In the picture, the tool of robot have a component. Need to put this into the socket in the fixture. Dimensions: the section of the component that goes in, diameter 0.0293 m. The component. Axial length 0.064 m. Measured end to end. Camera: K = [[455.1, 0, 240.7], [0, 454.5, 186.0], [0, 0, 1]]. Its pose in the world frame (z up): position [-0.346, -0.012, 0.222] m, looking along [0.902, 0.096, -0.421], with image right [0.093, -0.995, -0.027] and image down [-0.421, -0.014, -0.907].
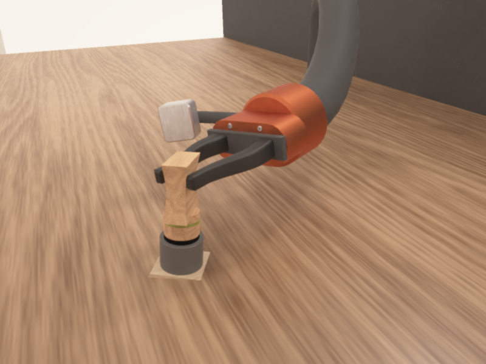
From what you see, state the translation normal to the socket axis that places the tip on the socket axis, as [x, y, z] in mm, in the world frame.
[-0.2, 0.1, 0.0]
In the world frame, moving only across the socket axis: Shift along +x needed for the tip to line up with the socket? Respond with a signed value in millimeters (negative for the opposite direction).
-0.2
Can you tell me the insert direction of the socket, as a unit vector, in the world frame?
[0.00, 0.09, -1.00]
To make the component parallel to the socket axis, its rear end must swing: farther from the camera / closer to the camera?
Closer
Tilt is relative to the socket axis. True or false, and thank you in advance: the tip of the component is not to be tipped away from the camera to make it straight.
False
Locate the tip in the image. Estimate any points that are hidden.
(181, 233)
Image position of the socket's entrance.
(181, 235)
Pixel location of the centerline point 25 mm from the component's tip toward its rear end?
(181, 205)
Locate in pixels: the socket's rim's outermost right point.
(199, 235)
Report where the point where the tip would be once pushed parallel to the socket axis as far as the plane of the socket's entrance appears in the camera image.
(181, 235)
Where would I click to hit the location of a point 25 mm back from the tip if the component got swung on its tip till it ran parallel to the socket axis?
(182, 206)
